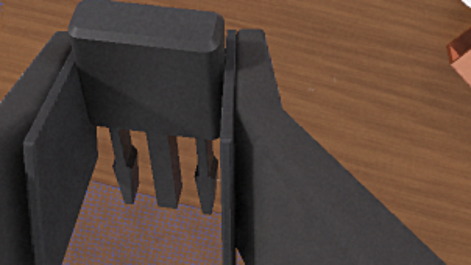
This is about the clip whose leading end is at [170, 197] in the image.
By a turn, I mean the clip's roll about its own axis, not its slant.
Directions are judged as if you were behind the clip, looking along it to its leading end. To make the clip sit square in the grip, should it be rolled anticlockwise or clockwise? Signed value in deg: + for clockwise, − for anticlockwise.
-9
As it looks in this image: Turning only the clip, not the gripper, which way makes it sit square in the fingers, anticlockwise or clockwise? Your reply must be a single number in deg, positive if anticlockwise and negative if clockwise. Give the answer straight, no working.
9
